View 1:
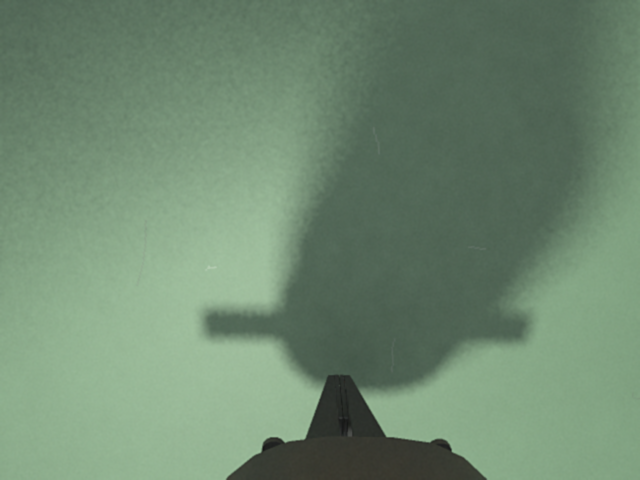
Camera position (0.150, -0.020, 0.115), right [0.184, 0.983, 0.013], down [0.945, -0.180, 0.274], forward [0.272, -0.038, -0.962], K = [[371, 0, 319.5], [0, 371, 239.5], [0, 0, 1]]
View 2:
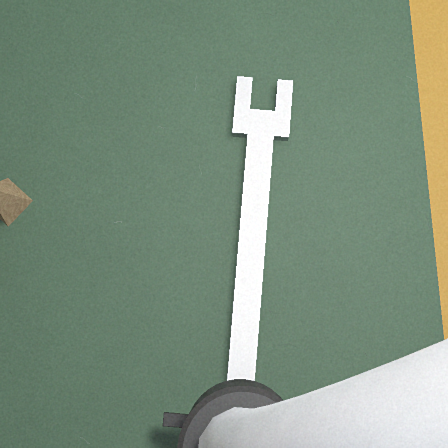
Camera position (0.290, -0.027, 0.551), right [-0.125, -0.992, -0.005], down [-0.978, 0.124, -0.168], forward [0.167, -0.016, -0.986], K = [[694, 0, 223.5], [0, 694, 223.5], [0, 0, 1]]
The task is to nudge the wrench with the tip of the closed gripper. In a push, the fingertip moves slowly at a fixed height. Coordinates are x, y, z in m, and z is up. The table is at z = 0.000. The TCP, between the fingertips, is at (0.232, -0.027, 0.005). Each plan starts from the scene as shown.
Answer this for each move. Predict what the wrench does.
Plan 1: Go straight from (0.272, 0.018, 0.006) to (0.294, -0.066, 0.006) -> It slides, and turns counterclockwise by about 15° (seen from above).
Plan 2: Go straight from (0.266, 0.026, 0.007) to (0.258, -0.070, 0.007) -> It slides, and turns counterclockwise by about 15° (seen from above).
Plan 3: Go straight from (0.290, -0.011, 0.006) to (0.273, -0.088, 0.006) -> It slides, and turns counterclockwise by about 25° (seen from above).
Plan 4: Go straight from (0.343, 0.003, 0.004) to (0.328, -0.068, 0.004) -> It slides, and turns counterclockwise by about 15° (seen from above).
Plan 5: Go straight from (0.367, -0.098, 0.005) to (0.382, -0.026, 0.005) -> It slides, and turns clockwise by about 20° (seen from above).
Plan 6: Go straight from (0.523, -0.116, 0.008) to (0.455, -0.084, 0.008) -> It slides along with almost no turn.
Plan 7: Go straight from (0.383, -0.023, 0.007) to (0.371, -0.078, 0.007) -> It slides, and turns counterclockwise by about 15° (seen from above).
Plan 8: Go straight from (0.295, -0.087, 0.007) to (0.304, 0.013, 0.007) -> It slides, and turns clockwise by about 25° (seen from above).
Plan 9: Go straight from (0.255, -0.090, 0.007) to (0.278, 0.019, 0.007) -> It slides, and turns clockwise by about 20° (seen from above).
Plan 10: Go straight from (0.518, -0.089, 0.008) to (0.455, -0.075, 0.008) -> It slides along with almost no turn.
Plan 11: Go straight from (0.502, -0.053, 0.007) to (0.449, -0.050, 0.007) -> It slides along with almost no turn.
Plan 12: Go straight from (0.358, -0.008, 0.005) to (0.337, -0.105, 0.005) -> It slides, and turns counterclockwise by about 30° (seen from above).
